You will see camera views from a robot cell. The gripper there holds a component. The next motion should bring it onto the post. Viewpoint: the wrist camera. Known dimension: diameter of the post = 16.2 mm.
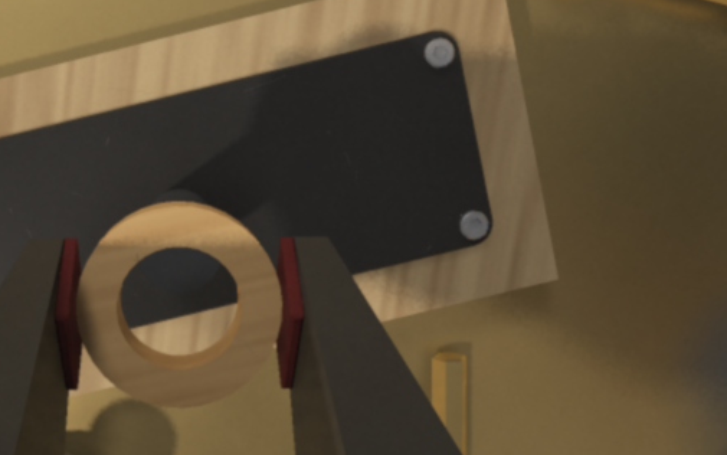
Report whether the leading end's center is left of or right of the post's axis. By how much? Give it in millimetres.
left, 0.1 mm

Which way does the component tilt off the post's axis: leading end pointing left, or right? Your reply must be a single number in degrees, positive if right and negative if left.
0

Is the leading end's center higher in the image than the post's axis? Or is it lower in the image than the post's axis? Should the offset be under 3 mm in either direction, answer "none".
lower
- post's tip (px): (179, 250)
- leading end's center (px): (179, 297)
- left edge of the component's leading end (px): (82, 298)
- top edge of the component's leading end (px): (179, 201)
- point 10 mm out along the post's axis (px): (179, 259)
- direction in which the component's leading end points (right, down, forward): [-0.02, -0.13, 0.99]
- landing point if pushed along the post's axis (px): (179, 272)
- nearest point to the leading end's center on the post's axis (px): (179, 272)
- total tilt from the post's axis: 0°
